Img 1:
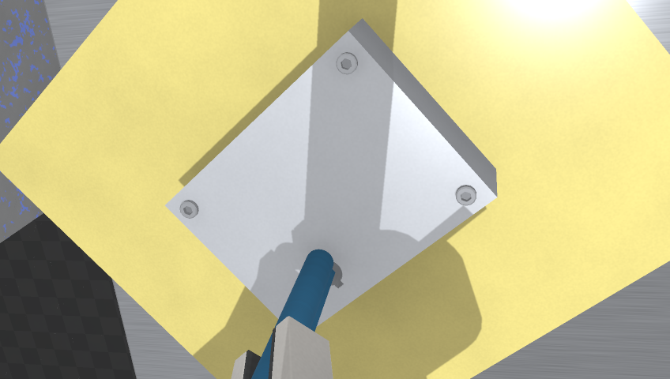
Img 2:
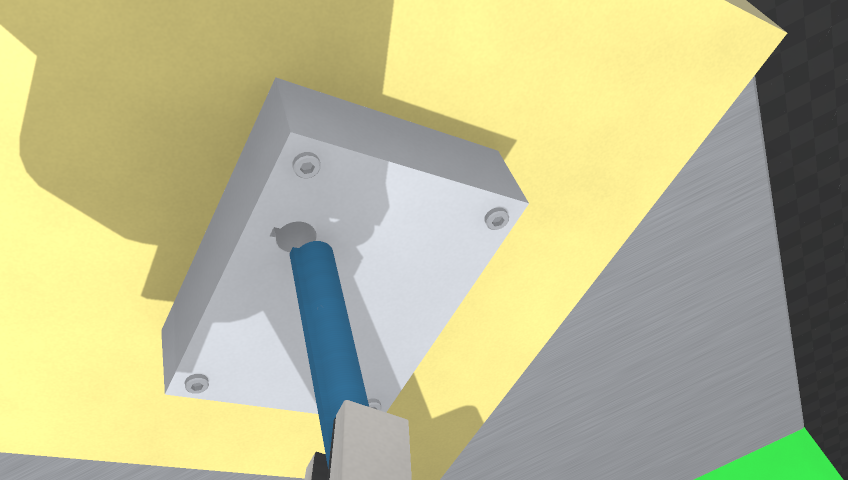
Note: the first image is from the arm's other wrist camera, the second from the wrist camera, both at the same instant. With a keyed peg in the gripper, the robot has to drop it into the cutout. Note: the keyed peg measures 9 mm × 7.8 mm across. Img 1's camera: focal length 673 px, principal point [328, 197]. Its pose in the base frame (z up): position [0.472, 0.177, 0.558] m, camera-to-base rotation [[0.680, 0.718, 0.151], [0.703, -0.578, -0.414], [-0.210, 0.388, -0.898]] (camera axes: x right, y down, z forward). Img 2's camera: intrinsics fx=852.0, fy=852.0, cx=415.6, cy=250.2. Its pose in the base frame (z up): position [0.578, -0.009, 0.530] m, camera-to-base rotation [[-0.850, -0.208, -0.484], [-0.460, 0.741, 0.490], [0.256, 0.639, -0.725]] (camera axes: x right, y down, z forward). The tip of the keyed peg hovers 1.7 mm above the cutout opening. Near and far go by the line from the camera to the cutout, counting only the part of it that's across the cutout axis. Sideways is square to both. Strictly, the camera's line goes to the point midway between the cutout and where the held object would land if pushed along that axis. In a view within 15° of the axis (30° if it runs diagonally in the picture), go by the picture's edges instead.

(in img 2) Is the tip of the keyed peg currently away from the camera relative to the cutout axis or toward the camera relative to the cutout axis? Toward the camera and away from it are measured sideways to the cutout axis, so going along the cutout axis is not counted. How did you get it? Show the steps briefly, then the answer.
Img 2: tip at [314, 253], cutout at [296, 237]
Img 1: tip at [320, 261], cutout at [327, 273]
Let g be the gap along the axis, d the offset away from img 2's camera, and s the offset to the right in img 2
s ≈ 2.8 mm
In img 2 it looks 4.1 mm out along the axis: 0.65 g + 0.76 d - 0.01 s = 4.1
In img 1 it looks -2.1 mm out along the axis: 0.53 g - 0.84 d + 0.13 s = -2.1
Solving: g = 1.7 mm, d = 4.0 mm
=> Away

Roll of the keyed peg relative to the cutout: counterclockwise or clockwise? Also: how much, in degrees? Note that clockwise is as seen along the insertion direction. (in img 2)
Counterclockwise, 3°

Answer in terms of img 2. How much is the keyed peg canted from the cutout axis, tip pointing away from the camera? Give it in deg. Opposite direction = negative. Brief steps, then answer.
Tip at [314, 253]
30 mm back along its center line: [338, 368]
If it were straight, that would be at [342, 360]
The difference has a component of 6.4 px away from the camera
At about 3.64 px/mm, that's 6.4 / 3.64 = 1.8 mm
Its rear end leans asin(1.8 / 30) = 3° that way, so its tip points toward the camera
=> -3
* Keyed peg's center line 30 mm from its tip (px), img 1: [297, 316]
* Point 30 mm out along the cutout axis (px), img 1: [301, 333]
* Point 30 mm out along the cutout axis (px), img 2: [322, 343]
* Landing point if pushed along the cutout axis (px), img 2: [312, 248]
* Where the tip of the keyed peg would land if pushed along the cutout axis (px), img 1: [321, 258]
